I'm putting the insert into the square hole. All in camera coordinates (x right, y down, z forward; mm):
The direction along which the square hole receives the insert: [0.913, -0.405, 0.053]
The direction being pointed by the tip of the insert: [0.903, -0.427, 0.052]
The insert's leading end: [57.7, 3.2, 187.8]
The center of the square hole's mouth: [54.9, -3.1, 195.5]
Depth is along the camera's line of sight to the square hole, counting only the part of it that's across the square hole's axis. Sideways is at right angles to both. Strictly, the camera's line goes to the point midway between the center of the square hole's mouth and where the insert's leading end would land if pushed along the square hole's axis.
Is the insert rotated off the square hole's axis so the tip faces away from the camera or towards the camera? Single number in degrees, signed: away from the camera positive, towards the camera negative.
0

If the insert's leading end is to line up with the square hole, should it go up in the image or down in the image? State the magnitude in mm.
up, 8 mm

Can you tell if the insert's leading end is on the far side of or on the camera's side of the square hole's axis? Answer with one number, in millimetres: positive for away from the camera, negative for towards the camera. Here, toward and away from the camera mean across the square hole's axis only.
-7

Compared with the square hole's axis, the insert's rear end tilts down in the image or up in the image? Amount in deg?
down, 1°
